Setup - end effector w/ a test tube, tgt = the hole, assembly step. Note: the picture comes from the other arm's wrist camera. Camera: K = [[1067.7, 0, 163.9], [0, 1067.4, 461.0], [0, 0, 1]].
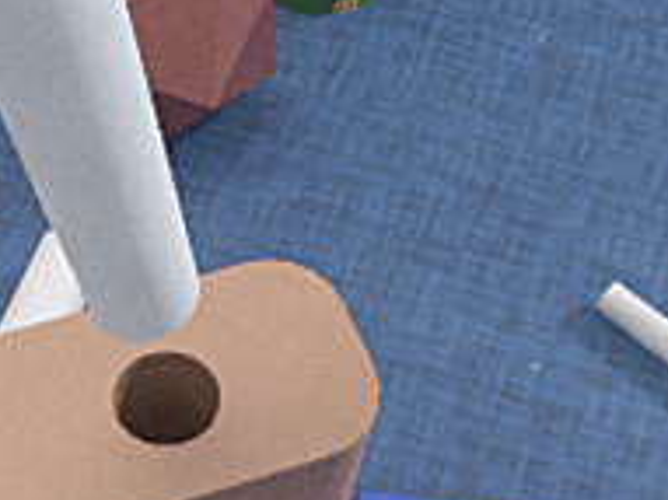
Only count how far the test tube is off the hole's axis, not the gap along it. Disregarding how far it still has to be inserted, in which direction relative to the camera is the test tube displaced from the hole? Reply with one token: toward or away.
away

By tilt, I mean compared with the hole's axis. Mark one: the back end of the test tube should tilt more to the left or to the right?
right

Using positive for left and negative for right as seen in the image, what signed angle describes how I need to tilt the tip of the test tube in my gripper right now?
9°

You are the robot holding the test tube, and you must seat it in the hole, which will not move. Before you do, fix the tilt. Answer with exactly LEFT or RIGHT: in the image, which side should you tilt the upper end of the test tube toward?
RIGHT

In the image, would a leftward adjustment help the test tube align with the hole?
No
